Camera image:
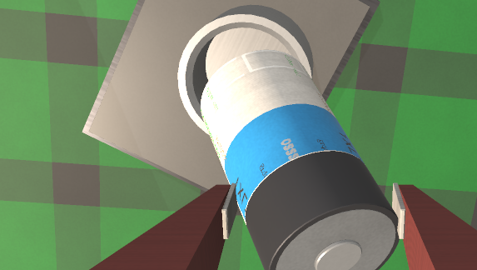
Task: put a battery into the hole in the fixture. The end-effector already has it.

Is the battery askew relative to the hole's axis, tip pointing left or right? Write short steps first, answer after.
Tip at (256, 97)
50 mm back along its center line: (319, 221)
If it were straight, that would be at (233, 150)
The difference has a component of 81.3 px right
At about 4.37 px/mm, that's 81.3 / 4.37 = 18.6 mm
Its back end leans asin(18.6 / 50) = 22° that way, so its tip points left
=> Left

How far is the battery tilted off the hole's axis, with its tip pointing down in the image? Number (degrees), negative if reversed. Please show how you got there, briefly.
Tip at (256, 97)
50 mm back along its center line: (319, 221)
If it were straight, that would be at (233, 150)
The difference has a component of 83.8 px down in the image
At about 4.08 px/mm, that's 83.8 / 4.08 = 20.5 mm
Its back end leans asin(20.5 / 50) = 24° that way, so its tip points up in the image
=> -24

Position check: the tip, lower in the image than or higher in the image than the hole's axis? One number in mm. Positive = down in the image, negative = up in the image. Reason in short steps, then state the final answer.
Tip at (256, 97), hole at (244, 82)
Gap along the axis ≈ 25.5 mm
Pushed straight in, it lands at (263, 79)
Its miss has a component of 3.2 px up in the image
Scale that way ≈ 3.01 px/mm
Offset = 3.2 / 3.01 = 1.1 mm
=> -1.1

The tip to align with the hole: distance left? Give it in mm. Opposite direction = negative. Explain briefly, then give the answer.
Tip at (256, 97), hole at (244, 82)
Gap along the axis ≈ 25.5 mm
Pushed straight in, it lands at (263, 79)
Its miss has a component of 18.9 px right
Scale that way ≈ 3.05 px/mm
Offset = 18.9 / 3.05 = 6.2 mm
=> +6.2

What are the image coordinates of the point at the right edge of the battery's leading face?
(309, 84)

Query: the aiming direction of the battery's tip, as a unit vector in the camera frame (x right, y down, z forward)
[-0.37, -0.66, 0.65]

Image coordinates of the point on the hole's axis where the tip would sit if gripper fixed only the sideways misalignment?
(234, 101)
